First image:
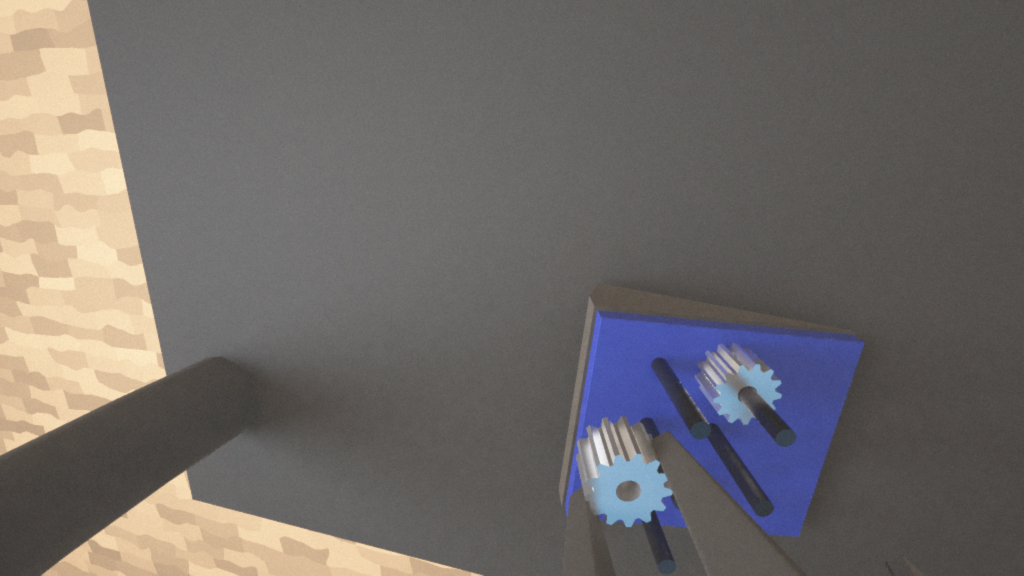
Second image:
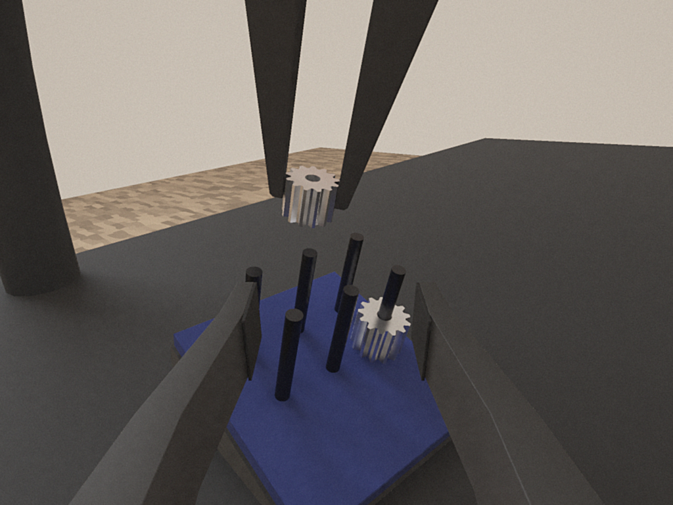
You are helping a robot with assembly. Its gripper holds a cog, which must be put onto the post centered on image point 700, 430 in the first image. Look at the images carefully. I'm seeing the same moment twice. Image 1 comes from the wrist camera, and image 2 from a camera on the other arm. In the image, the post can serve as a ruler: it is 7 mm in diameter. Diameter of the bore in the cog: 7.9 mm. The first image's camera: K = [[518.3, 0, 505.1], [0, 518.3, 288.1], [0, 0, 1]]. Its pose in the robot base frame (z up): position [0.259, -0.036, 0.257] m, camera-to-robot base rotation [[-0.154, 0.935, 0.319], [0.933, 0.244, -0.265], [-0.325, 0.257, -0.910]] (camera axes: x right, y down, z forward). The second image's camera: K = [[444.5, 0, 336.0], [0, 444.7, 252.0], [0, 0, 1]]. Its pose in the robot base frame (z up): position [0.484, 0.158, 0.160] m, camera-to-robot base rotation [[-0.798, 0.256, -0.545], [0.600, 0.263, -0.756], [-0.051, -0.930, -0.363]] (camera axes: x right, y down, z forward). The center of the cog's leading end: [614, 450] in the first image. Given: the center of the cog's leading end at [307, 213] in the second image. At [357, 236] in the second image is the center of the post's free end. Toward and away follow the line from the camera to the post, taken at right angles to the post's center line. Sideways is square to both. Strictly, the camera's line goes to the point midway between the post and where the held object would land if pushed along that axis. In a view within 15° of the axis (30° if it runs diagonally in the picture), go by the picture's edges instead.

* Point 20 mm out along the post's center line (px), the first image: [724, 467]
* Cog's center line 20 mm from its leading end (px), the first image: [627, 488]
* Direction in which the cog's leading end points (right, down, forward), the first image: [0.00, -0.30, 0.95]
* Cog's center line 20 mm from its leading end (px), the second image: [312, 179]
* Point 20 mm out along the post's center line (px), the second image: [365, 202]
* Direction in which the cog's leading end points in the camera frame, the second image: [-0.16, 0.80, 0.58]
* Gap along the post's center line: 0.1 mm
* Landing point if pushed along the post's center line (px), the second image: [307, 214]
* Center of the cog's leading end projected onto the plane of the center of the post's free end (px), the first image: [614, 450]

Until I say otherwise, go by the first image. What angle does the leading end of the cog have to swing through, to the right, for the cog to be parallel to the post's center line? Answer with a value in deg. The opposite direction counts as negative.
0.0

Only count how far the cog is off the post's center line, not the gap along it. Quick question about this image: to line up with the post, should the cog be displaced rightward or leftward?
It should be displaced rightward.

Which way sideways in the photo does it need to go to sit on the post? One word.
right
